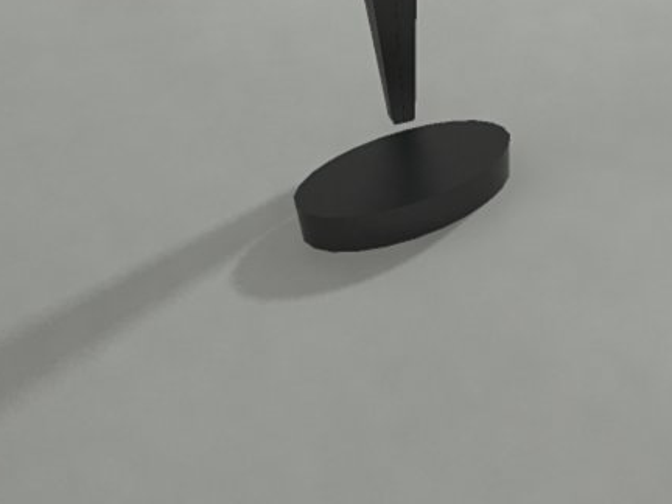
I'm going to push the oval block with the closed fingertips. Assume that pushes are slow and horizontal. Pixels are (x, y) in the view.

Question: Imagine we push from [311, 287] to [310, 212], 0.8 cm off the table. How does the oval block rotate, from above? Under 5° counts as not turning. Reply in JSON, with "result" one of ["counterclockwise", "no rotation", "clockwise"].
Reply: {"result": "clockwise"}
